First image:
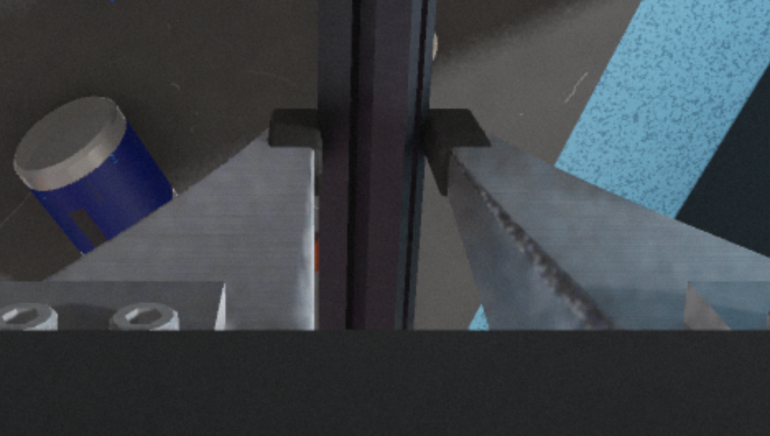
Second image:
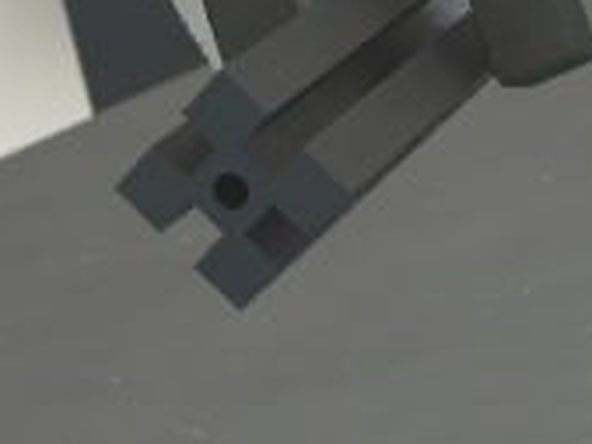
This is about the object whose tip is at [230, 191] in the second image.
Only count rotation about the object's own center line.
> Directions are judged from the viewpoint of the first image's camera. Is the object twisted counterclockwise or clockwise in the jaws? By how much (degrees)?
21.7° clockwise

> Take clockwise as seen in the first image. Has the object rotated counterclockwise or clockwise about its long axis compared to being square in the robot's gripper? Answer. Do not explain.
Clockwise

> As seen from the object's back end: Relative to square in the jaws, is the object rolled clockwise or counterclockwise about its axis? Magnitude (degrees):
21.7° clockwise

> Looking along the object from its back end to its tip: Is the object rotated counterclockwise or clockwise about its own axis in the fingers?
Clockwise
